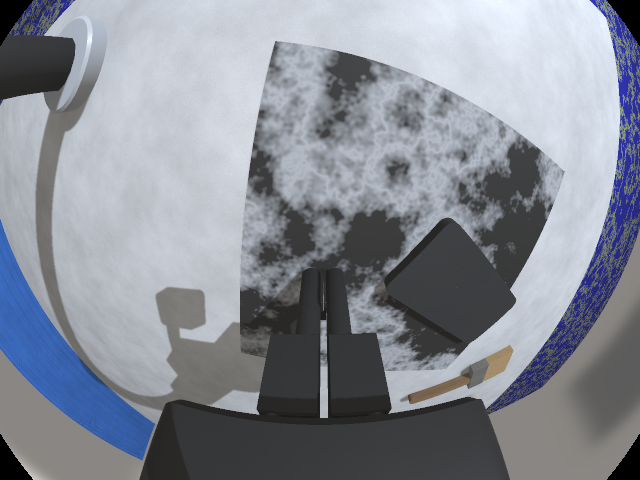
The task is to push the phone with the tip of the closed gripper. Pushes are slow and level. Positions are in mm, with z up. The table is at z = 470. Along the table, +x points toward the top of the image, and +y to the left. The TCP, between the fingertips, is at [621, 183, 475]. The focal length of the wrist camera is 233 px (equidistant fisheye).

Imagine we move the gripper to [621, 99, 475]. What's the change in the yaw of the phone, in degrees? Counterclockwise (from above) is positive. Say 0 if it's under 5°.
-9
